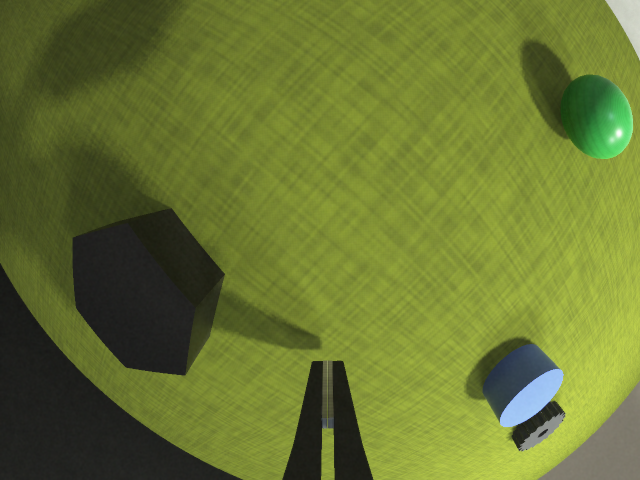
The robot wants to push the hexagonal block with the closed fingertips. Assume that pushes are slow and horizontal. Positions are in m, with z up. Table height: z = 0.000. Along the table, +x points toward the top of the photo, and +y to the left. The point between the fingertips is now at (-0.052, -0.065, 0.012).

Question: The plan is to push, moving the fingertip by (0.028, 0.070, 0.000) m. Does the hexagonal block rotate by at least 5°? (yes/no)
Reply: no
